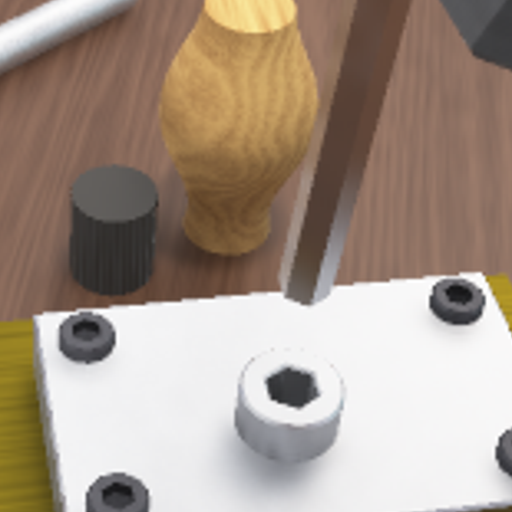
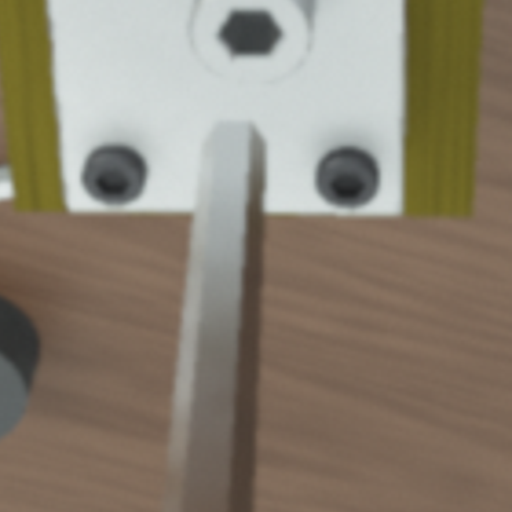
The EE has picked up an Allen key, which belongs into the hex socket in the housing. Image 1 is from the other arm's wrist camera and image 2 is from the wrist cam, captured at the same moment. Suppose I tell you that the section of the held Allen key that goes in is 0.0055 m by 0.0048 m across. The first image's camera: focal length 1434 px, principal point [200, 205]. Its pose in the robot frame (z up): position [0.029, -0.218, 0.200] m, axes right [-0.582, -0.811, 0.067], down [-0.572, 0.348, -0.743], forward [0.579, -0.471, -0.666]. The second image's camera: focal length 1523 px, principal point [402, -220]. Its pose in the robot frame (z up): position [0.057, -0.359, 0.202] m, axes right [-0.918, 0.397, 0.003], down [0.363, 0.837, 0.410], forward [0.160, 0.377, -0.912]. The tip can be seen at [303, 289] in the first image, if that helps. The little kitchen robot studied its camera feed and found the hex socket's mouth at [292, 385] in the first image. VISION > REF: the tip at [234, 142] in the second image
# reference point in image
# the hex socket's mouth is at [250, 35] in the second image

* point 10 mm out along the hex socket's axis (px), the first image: [303, 322]
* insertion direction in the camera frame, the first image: [-0.07, 0.74, 0.67]
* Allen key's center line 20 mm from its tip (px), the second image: [222, 308]
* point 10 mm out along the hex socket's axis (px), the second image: [240, 100]
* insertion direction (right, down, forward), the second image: [0.00, -0.41, 0.91]
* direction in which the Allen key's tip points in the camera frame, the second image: [-0.06, -0.37, 0.93]
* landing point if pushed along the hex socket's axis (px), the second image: [250, 40]
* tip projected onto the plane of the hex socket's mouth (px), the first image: [287, 386]
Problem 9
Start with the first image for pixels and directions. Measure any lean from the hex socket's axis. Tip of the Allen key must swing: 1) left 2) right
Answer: 2
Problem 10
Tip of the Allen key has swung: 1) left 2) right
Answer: 1
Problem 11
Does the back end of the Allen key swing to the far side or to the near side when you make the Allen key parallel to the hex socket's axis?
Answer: far side
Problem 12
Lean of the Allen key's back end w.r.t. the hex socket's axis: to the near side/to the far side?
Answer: near side
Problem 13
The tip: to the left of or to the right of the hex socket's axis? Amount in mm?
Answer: 0.5 mm left
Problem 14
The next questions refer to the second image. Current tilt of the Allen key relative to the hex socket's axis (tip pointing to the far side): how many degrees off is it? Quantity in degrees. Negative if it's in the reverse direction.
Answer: 3
